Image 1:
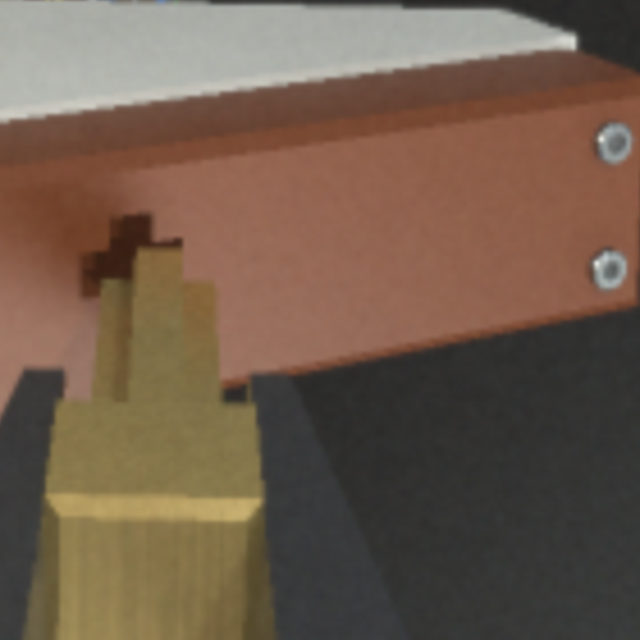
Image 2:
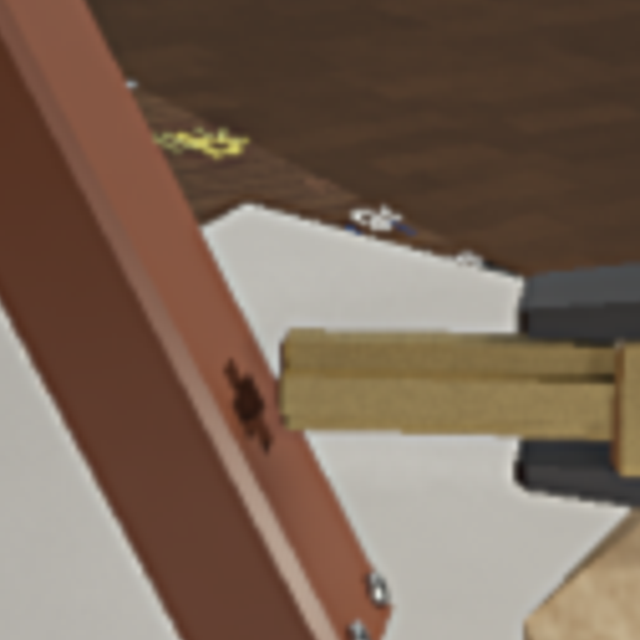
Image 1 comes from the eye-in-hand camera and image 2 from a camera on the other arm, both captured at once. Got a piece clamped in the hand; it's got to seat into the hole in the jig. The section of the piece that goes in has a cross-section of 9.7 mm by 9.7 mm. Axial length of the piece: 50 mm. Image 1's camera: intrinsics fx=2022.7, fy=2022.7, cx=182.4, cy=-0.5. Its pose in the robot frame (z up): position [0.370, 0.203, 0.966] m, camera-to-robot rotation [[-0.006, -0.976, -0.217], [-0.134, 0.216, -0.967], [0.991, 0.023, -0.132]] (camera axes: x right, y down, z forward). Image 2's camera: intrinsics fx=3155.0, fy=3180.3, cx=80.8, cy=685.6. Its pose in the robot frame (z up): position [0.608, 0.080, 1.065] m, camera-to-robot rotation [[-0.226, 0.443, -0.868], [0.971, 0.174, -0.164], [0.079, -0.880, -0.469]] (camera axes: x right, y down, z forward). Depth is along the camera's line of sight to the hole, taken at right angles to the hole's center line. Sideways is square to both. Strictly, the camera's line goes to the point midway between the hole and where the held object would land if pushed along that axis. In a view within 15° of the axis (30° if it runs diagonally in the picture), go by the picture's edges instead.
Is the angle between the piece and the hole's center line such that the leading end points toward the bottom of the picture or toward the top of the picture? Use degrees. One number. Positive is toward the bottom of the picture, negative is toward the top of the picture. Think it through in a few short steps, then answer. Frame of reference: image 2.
Leading end at [282, 379]
30 mm back along its center line: [576, 386]
If it were straight, that would be at [549, 266]
The difference has a component of 122.1 px toward the bottom of the picture
At about 10.05 px/mm, that's 122.1 / 10.05 = 12.1 mm
Its rear end leans asin(12.1 / 30) = 24° that way, so its leading end points toward the top of the picture
Final answer: -24
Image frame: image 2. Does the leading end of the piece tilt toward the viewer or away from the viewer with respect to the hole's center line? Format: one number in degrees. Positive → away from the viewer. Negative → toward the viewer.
-8
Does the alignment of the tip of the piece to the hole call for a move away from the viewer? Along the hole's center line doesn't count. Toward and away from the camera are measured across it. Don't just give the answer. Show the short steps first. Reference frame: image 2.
Image 2: leading end at [282, 379], hole at [248, 405]
Image 1: leading end at [158, 299], hole at [132, 268]
Let g be the gap along the axis, d the offset away from image 2's camera, and s the offset downward in image 2
s ≈ -1.1 mm
In image 2 it looks 4.2 mm out along the axis: 0.95 g + 0.32 d = 4.2
In image 1 it looks 0.7 mm across the axis (down is positive): 0.89 d + 0.45 s = 0.7
Solving: g = 4.0 mm, d = 1.3 mm
Final answer: No
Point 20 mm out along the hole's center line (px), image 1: [235, 347]
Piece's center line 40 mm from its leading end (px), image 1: [153, 528]
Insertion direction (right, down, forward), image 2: [-0.86, 0.33, 0.39]
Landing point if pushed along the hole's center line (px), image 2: [248, 393]
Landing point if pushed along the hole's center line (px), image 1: [139, 285]
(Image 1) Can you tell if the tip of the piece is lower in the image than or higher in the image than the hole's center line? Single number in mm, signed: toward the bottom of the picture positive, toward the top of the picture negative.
+0.7
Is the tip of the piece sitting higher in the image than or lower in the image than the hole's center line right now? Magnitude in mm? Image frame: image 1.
Lower, 0.7 mm
